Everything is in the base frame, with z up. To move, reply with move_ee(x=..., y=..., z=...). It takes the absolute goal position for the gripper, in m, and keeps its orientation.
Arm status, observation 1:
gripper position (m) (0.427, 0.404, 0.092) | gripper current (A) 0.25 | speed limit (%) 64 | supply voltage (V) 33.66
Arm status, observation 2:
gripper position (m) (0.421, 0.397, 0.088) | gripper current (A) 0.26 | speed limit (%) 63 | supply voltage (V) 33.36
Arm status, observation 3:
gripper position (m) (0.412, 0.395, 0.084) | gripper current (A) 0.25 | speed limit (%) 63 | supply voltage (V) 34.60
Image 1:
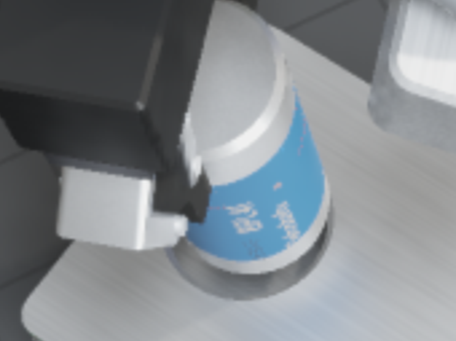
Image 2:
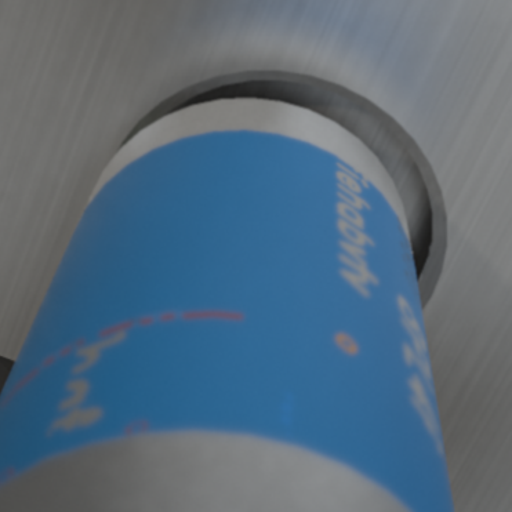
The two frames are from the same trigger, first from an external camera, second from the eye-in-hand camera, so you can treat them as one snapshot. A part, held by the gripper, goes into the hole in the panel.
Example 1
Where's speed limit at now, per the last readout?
63%
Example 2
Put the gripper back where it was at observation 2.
move_ee(x=0.421, y=0.397, z=0.088)
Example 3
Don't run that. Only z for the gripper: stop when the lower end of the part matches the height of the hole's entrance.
move_ee(x=0.412, y=0.395, z=0.078)
